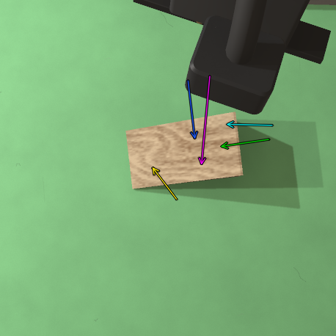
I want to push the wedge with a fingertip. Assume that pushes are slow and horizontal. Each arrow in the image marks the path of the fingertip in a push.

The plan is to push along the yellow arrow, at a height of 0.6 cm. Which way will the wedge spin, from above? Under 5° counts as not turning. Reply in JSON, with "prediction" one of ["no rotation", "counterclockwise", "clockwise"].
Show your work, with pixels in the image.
The push goes from [176, 199] to [152, 168].
In the image, it goes mostly up.
The center of mass is at [197, 150].
The push's line passes left of the center of mass.
Pushing up, left of the center of mass, turns it clockwise.
Answer: {"prediction": "clockwise"}
